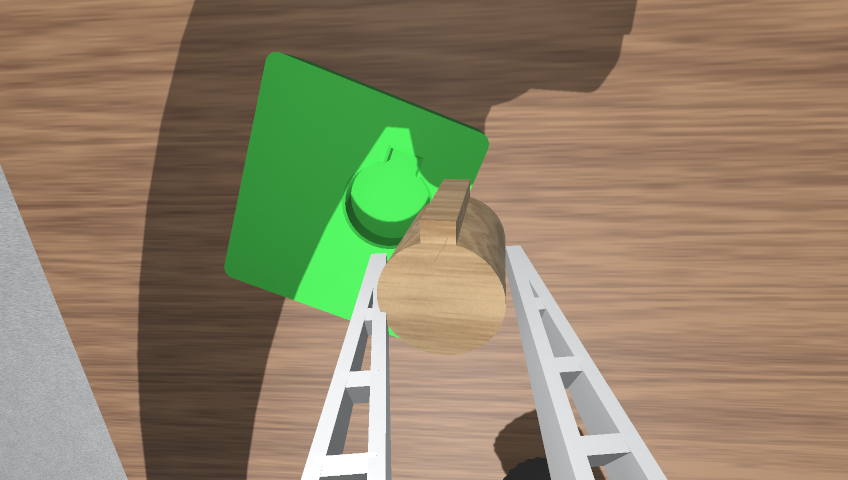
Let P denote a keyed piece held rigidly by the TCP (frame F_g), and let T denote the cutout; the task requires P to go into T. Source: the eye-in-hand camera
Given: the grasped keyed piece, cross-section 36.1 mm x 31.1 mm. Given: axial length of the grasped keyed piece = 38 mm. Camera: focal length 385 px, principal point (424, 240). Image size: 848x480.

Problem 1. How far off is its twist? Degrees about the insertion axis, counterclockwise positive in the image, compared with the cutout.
+22
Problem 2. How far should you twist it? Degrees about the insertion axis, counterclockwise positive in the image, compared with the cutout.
-22
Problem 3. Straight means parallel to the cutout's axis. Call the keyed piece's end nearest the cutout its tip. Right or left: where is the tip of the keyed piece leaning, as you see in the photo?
right
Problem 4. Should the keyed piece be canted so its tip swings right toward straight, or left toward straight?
Left
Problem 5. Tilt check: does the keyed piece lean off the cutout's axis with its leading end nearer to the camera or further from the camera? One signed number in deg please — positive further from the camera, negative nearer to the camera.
-4
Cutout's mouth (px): (387, 206)
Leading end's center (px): (457, 240)
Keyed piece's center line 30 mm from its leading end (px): (444, 285)
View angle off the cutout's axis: 18°
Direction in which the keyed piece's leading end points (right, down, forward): [0.19, -0.38, 0.91]
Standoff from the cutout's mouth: 31.1 mm
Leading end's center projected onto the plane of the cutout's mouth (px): (456, 214)
